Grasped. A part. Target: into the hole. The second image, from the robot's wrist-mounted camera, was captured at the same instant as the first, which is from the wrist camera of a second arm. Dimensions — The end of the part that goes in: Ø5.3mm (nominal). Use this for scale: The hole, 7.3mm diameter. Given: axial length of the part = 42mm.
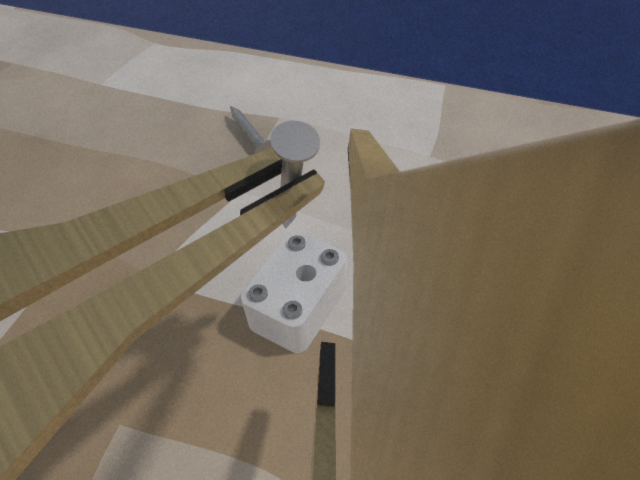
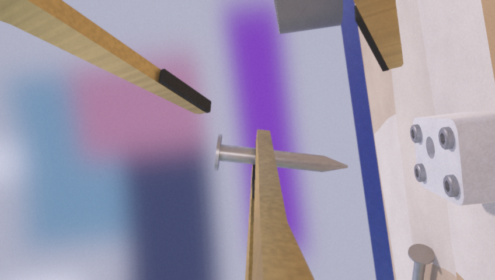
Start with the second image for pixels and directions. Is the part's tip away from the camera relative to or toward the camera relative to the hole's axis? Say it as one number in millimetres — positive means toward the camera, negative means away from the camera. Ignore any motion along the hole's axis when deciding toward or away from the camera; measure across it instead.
4
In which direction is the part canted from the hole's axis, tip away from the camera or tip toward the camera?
away
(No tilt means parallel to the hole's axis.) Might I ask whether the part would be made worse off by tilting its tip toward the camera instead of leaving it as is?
No
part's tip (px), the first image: [285, 227]
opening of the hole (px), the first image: [306, 273]
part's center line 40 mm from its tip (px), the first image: [294, 145]
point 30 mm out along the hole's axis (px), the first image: [300, 215]
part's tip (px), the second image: [347, 166]
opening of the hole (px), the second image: [430, 147]
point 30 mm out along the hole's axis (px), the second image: [337, 158]
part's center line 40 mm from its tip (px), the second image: [223, 152]
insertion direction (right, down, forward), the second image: [0.99, -0.12, -0.10]
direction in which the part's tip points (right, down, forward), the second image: [0.99, 0.11, 0.02]
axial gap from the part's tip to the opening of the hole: 28 mm
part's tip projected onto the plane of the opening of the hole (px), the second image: [436, 156]
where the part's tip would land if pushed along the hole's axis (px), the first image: [293, 279]
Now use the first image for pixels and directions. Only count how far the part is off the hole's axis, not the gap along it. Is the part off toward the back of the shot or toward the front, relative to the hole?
Toward the front
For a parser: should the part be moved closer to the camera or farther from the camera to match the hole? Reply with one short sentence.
It should be moved farther from the camera.
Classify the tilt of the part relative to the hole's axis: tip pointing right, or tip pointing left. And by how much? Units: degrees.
left, 7 degrees
